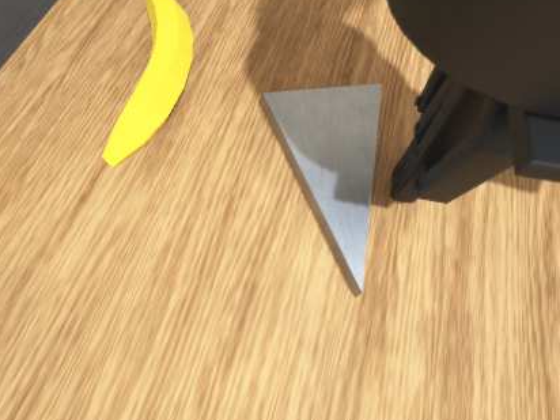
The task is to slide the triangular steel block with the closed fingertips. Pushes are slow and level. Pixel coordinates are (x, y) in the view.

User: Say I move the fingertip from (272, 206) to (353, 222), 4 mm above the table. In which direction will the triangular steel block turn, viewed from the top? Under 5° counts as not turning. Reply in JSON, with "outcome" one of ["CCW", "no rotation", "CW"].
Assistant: {"outcome": "CCW"}
